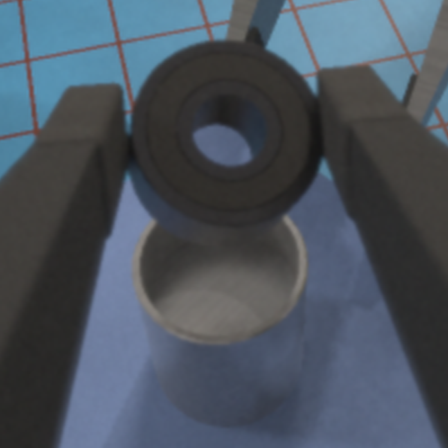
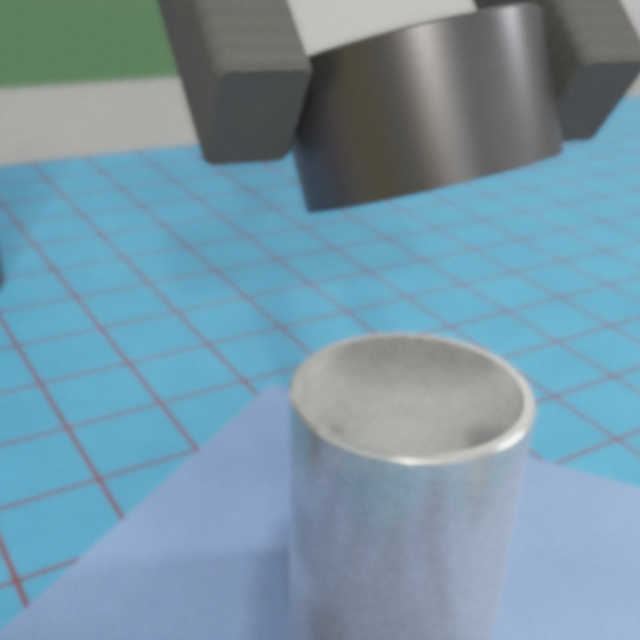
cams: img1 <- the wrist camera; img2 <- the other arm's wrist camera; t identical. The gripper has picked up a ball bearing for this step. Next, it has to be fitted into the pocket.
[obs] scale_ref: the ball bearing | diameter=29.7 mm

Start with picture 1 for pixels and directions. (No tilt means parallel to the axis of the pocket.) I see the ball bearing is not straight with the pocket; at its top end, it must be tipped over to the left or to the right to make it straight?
It must be tipped to the left.
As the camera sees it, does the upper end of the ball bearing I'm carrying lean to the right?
Yes
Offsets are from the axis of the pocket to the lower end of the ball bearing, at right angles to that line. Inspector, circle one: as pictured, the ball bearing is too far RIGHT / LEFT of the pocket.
Right
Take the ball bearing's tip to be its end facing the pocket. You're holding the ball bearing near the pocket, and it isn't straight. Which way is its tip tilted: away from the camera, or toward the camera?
away
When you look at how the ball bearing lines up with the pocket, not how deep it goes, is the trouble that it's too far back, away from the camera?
Yes
